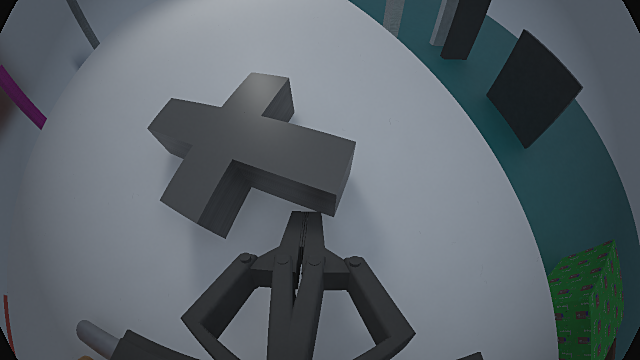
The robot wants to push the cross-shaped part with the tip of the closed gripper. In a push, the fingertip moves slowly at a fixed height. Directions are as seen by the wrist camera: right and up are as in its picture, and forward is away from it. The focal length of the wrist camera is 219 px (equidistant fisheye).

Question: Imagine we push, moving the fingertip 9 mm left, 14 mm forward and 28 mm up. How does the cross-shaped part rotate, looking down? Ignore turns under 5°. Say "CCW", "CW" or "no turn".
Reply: CCW

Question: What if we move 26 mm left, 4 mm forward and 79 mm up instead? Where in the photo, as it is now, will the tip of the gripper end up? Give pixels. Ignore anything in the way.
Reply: (264, 82)

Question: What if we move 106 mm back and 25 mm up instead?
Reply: (171, 106)

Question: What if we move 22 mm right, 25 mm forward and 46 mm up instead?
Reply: (343, 141)

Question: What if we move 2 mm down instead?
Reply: (306, 224)

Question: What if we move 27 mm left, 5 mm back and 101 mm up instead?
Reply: (262, 44)

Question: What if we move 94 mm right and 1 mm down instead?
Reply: (461, 216)
